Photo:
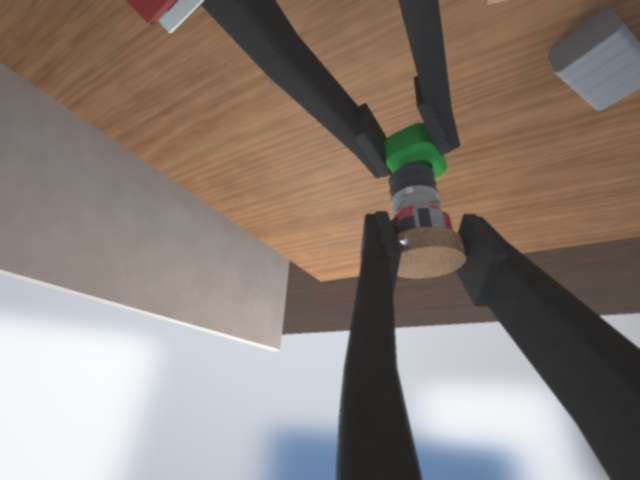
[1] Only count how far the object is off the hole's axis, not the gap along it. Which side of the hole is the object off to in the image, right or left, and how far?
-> Left, 4.4 mm
